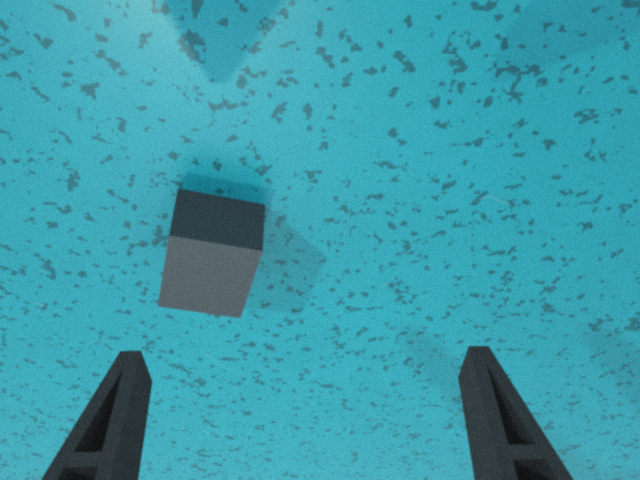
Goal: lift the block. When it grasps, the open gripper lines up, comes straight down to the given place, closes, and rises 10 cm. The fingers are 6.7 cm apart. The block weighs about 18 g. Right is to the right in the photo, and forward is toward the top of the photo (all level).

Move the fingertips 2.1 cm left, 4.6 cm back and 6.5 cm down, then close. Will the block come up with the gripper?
Yes

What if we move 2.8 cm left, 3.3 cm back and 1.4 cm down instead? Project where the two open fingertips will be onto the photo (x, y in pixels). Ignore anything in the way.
[73, 385] and [327, 382]

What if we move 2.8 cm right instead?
[280, 363] and [594, 359]

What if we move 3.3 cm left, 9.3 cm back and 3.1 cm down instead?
[121, 429] and [311, 426]

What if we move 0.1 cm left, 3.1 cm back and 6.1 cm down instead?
[195, 248] and [409, 246]
